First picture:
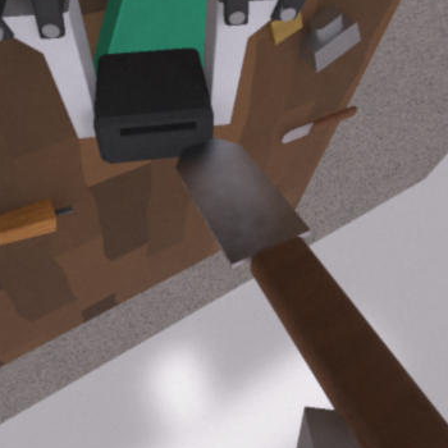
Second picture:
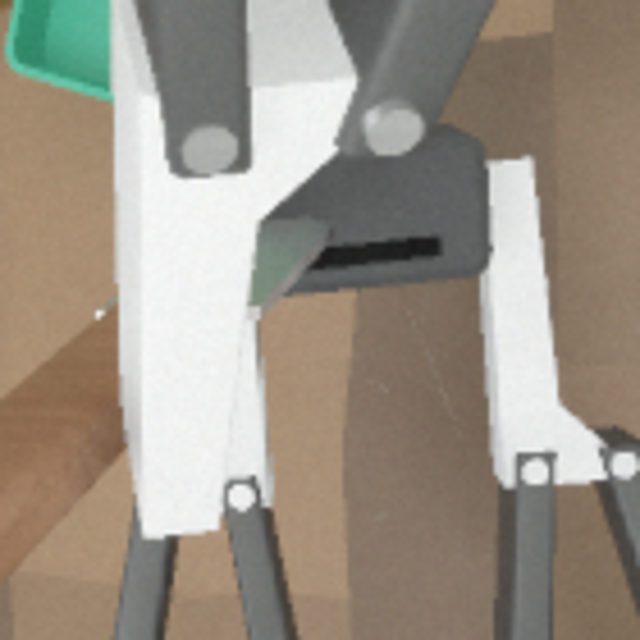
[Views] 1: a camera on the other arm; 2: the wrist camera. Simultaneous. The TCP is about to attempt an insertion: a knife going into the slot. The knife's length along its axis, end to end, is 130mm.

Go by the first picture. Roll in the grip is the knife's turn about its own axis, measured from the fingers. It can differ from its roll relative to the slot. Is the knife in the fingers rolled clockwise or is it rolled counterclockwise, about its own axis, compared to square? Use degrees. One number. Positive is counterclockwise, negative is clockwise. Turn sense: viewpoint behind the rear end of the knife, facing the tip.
6
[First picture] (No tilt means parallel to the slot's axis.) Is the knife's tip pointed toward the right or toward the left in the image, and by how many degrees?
Toward the left, 17°
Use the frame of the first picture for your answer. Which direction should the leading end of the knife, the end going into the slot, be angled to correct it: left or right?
right
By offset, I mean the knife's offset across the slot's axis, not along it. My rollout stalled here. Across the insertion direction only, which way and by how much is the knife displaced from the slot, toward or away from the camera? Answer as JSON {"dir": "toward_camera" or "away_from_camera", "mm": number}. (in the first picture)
{"dir": "away_from_camera", "mm": 8}
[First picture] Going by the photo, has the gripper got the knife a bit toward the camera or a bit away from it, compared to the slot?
A bit away from the camera, 8 mm.
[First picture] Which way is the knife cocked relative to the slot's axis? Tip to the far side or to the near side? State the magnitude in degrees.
7° to the far side
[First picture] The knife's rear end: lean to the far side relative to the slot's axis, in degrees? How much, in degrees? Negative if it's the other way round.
-7
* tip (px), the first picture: (199, 144)
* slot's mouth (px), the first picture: (158, 129)
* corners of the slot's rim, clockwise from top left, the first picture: (119, 129), (196, 122), (196, 129), (120, 136)
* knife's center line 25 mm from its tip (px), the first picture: (232, 192)
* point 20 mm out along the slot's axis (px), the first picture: (162, 176)
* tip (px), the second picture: (273, 222)
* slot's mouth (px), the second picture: (361, 254)
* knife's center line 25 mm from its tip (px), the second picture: (226, 267)
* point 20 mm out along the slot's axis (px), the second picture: (366, 271)
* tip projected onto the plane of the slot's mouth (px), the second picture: (273, 221)
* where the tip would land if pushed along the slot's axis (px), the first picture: (198, 139)
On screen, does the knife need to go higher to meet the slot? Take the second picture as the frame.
No
